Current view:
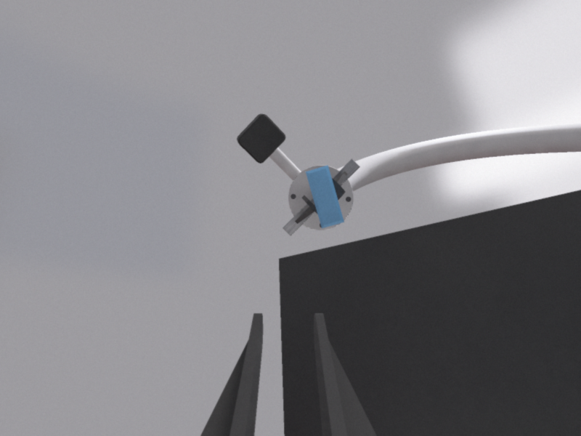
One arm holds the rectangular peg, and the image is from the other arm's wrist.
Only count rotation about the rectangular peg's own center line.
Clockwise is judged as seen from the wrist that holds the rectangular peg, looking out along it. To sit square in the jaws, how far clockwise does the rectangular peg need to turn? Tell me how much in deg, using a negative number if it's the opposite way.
29

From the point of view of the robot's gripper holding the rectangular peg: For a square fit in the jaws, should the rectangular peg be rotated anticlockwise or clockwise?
Clockwise

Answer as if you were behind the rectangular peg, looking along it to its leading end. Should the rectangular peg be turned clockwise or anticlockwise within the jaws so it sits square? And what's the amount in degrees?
29 deg clockwise
